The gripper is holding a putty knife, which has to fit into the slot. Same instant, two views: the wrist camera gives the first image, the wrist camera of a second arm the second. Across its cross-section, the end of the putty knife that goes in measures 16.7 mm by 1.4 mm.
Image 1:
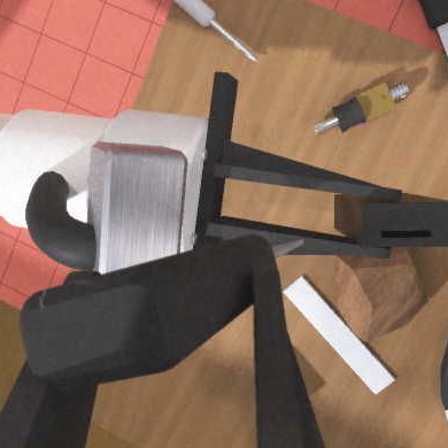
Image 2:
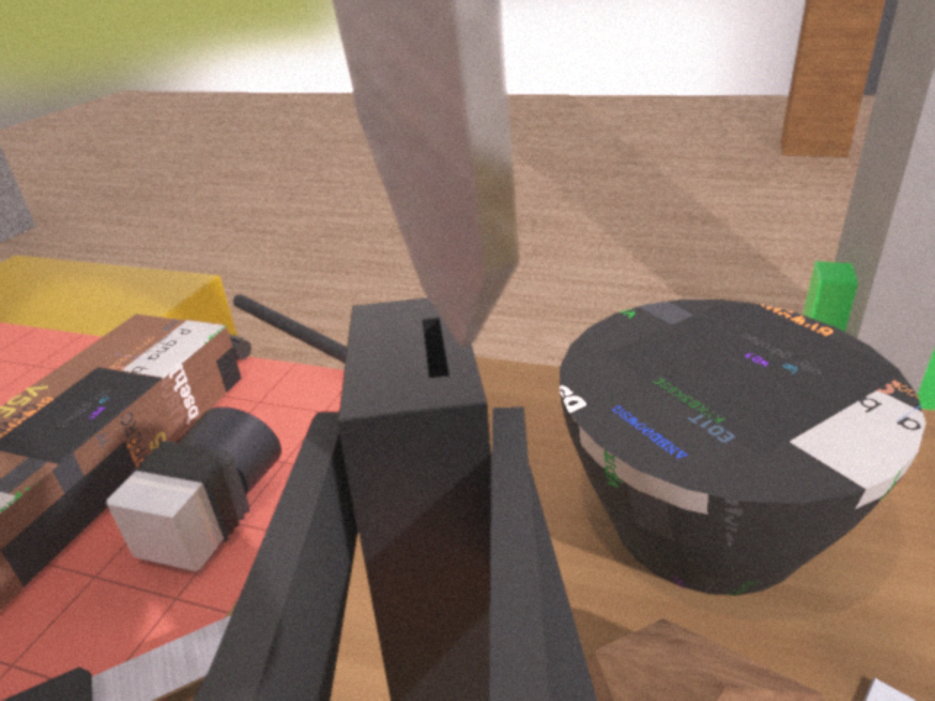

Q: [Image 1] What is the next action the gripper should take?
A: Tilt the putty knife's tail end 15.1° right and 3.3° down in the image, pivoting on its tip. Twist it 15.6° clockwise, as seen from its tail end. Move the putty knife 46.9 mm right and 1.0 mm up in the image. Then guide it straight in.

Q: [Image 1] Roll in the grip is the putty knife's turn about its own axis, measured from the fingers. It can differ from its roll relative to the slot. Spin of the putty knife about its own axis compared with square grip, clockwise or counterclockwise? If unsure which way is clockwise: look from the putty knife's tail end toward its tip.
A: counterclockwise
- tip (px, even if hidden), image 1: x=282, y=245
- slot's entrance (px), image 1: x=406, y=234
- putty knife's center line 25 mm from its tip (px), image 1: x=266, y=253
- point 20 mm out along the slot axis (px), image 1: x=424, y=242
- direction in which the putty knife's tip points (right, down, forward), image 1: [0.33, -0.06, 0.94]
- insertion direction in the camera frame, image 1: [0.07, -0.12, 0.99]
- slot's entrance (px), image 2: x=434, y=345
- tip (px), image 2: x=446, y=313
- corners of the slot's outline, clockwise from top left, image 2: x=421, y=319, x=439, y=317, x=450, y=376, x=428, y=378
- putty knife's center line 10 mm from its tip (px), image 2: x=416, y=134
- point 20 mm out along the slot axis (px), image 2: x=418, y=192
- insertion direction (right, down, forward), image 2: [0.07, 0.90, 0.44]
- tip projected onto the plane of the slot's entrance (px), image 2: x=477, y=636
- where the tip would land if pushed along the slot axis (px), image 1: x=277, y=235

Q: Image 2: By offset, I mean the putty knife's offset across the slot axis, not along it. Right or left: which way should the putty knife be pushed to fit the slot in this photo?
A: It should be pushed to the left.

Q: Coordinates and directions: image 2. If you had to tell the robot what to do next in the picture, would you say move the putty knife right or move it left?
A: I'd say move it left.

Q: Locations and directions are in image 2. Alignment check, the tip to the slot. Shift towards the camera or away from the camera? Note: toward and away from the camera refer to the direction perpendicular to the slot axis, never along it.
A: away

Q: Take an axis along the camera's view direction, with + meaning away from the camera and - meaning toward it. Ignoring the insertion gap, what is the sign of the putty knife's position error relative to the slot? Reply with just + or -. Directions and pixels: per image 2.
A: -
